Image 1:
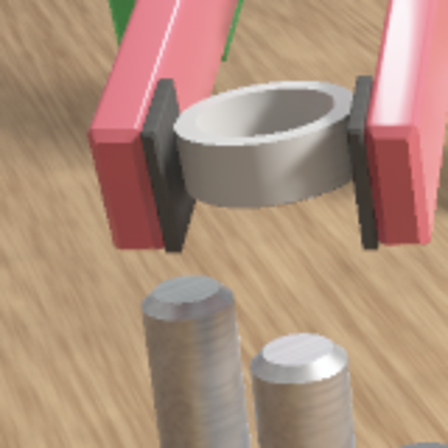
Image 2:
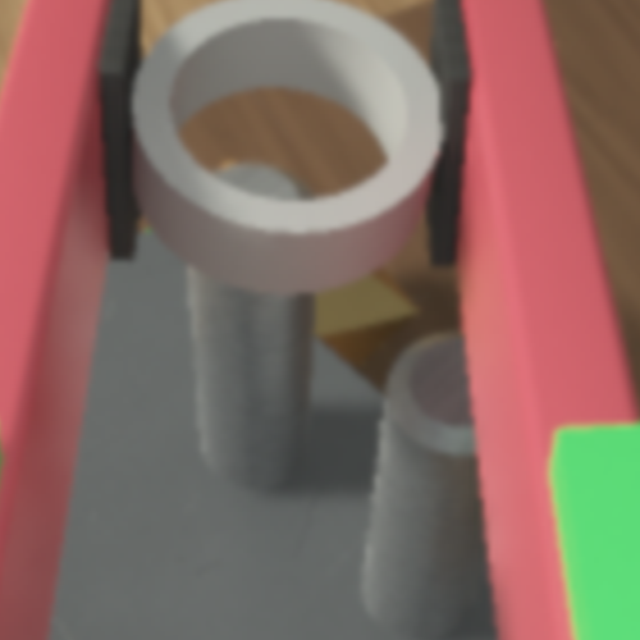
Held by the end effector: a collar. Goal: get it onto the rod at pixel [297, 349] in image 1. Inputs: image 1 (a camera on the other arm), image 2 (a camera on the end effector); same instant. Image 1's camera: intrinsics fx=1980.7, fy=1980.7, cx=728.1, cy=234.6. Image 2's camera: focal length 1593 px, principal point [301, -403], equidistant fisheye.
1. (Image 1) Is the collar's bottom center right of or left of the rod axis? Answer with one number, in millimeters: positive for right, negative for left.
-0.5
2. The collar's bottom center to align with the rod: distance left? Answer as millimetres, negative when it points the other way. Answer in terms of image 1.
-0.5
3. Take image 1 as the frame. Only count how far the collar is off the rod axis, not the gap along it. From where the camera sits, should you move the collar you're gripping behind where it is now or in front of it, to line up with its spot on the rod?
In front
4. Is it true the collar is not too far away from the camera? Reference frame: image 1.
No
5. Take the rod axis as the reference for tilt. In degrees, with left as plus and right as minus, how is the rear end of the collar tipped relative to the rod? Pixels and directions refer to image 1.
+4°
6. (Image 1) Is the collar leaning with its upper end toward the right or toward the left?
Its upper end is leaning toward the left.
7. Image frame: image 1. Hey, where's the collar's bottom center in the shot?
[276, 173]
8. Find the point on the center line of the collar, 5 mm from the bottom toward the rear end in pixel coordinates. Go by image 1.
[271, 142]
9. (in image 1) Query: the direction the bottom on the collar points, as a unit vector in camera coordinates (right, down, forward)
[0.07, 0.91, 0.41]
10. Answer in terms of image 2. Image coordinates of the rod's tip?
[251, 204]
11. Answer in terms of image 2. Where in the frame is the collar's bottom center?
[279, 172]
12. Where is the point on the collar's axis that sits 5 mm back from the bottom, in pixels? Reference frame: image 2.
[284, 139]
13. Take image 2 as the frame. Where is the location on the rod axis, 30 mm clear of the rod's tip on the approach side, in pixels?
[249, 17]
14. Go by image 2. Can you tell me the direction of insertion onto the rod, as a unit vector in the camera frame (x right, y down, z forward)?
[-0.02, 0.84, 0.54]
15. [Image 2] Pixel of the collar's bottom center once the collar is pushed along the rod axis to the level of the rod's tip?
[278, 304]
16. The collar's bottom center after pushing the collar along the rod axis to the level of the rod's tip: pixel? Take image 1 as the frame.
[291, 312]
